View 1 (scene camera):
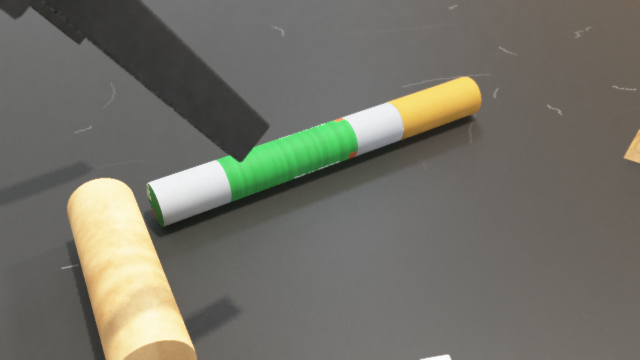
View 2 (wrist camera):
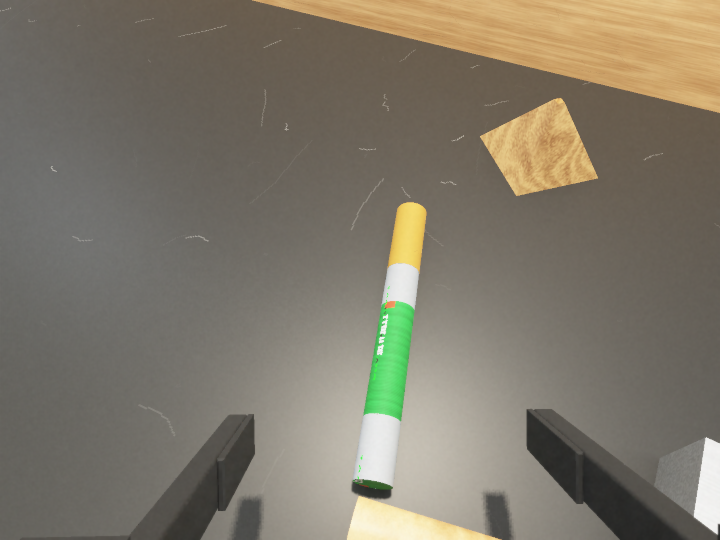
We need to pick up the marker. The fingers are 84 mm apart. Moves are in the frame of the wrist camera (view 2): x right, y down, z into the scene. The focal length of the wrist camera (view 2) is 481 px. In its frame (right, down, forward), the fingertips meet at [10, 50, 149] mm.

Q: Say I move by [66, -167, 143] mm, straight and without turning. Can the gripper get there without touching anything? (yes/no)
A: no

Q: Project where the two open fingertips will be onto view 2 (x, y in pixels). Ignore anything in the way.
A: [415, 77] and [553, 76]

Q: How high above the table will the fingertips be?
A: 32 mm

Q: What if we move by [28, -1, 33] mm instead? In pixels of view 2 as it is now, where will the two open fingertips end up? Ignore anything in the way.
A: [349, 401] and [571, 397]

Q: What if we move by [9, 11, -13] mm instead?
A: [276, 488] and [574, 482]
